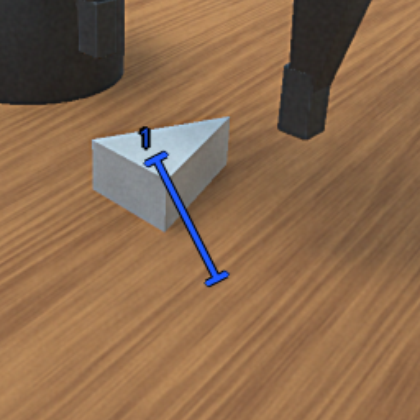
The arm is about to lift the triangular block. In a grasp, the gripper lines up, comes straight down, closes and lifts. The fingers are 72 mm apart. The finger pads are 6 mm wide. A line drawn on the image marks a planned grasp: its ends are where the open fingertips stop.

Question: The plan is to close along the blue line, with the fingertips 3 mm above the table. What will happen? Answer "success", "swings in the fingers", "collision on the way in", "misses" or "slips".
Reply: success
